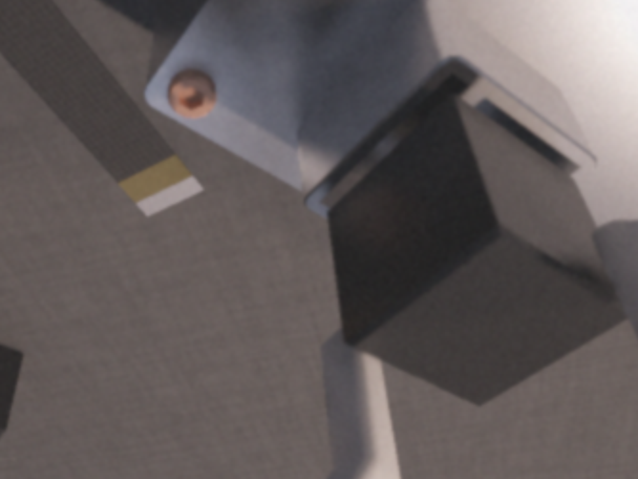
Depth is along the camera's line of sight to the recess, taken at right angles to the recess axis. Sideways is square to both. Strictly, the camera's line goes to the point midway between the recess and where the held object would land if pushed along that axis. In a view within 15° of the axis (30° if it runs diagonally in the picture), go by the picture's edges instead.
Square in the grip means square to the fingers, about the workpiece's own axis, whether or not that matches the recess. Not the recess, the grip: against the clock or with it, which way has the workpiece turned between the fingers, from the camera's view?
against
